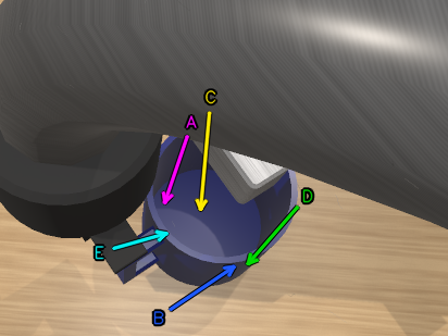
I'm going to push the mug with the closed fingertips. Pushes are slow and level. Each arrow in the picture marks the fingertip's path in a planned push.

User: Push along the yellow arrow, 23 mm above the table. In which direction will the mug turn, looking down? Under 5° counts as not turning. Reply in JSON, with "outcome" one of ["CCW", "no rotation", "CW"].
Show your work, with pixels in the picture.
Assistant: The push goes from (209, 112) to (200, 209).
In the picture, it goes mostly down.
The center of mass is at (202, 216). Projected to the push's height, it's at (199, 223).
The push's line passes through the center of mass.
Pushing down, through the center of mass, slides it with almost no turn.
Answer: {"outcome": "no rotation"}
